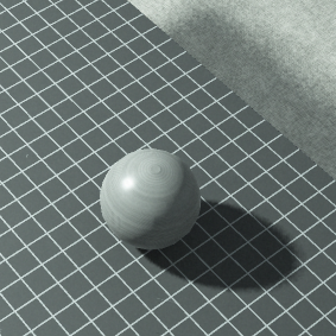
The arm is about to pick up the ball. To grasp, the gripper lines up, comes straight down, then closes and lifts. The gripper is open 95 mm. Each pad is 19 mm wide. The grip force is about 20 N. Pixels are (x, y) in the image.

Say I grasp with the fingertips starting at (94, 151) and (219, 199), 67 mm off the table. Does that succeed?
No.
